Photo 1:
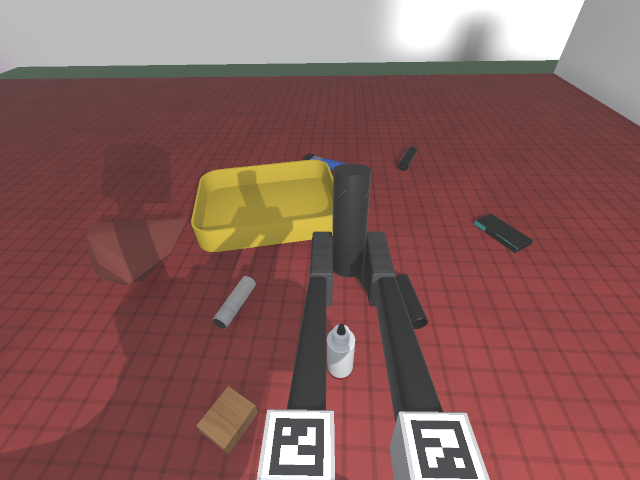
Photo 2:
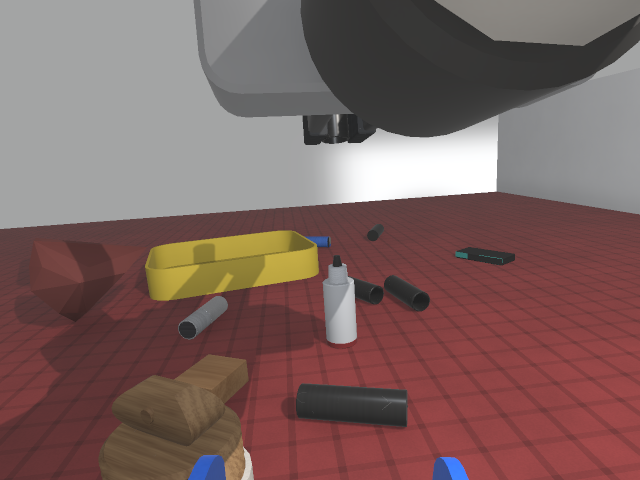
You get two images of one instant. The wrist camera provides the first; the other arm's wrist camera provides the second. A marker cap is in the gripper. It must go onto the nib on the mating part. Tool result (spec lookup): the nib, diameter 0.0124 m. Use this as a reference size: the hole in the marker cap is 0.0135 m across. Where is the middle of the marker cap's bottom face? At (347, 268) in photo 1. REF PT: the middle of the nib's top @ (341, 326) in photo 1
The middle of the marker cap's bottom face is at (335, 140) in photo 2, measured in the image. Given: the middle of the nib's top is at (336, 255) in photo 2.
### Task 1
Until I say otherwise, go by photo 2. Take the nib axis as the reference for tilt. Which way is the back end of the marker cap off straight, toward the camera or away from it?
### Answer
Away from the camera, by 12°.
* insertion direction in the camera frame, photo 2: [0.06, 0.97, 0.22]
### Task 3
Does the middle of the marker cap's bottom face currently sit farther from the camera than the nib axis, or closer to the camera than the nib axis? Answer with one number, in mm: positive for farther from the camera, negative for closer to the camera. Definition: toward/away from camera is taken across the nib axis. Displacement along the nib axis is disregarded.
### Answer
-11
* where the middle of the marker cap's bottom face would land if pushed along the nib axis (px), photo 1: (344, 341)
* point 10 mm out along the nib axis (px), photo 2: (335, 239)
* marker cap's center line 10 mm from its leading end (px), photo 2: (334, 122)
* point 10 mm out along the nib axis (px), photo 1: (341, 317)
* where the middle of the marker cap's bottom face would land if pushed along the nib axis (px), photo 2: (342, 259)
